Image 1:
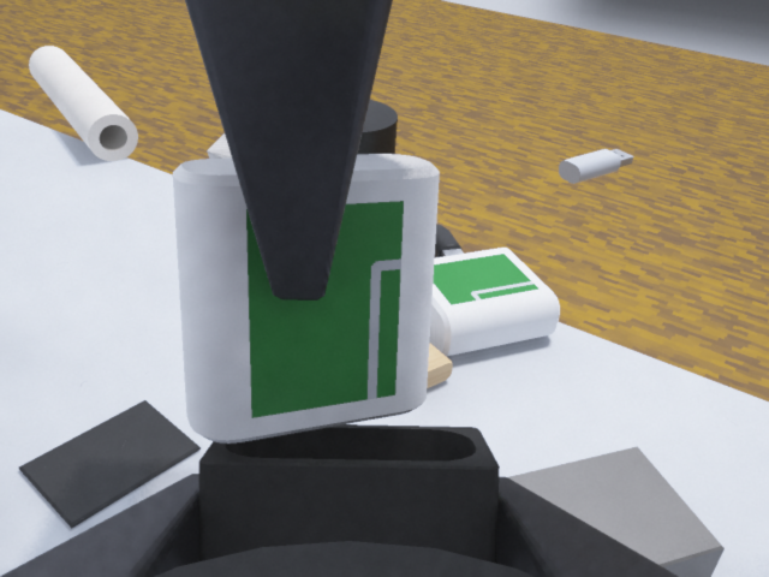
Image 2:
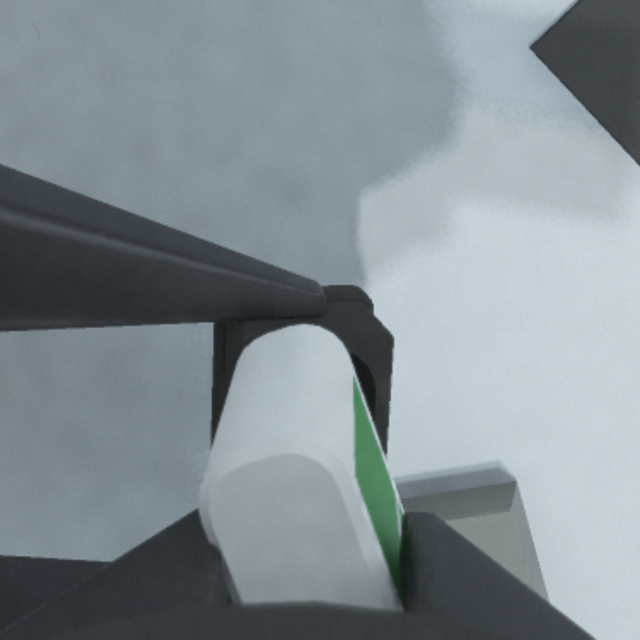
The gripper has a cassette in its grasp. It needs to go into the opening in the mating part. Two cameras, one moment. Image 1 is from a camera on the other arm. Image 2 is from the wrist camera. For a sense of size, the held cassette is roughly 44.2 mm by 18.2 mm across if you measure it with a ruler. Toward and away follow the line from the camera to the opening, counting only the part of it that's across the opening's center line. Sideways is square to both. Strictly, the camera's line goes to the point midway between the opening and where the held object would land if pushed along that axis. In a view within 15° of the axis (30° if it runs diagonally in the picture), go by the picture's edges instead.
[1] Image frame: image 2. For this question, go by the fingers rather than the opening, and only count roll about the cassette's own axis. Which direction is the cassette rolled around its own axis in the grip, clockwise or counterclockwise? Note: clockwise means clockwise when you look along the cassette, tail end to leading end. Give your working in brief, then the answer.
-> Across its leading end, its midline runs from (278, 467) to (370, 438)
Square in the fingers, that would run from (276, 450) to (372, 455)
So it's rolled about 22° counterclockwise
Answer: counterclockwise
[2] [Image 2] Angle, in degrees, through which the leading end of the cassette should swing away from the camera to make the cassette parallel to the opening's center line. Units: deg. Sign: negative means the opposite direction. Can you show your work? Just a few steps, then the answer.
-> Leading end at (324, 452)
30 mm back along its center line: (319, 548)
If it were straight, that would be at (374, 547)
The difference has a component of 21.0 px towards the camera
At about 6.59 px/mm, that's 21.0 / 6.59 = 3.2 mm
Its tail end leans asin(3.2 / 30) = 6° that way, so its leading end points away from the camera
Answer: -6
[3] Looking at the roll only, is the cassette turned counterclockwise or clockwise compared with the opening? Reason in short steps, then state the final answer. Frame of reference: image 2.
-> Across its leading end, its midline runs from (278, 467) to (370, 438)
Matched to the opening, that would run from (276, 450) to (372, 455)
So it's rolled about 22° counterclockwise
Answer: counterclockwise
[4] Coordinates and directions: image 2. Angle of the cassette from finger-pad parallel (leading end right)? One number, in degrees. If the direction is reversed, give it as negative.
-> 0
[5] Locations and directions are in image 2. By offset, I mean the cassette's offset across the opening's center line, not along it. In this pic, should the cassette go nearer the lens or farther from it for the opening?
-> Farther
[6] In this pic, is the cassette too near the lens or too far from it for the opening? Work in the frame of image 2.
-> Too near
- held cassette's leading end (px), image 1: (310, 408)
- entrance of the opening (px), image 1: (351, 442)
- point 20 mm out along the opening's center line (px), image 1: (353, 336)
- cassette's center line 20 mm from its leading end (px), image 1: (310, 307)
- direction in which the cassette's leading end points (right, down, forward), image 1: [-0.03, 0.95, 0.32]
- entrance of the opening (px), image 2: (312, 480)
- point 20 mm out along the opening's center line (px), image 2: (341, 539)
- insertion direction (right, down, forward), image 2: [-0.25, -0.22, 0.94]
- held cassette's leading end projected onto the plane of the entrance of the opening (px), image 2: (315, 437)
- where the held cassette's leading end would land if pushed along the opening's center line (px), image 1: (310, 441)
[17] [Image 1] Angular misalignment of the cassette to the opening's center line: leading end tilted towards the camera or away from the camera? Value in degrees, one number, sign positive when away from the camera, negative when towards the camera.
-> 14
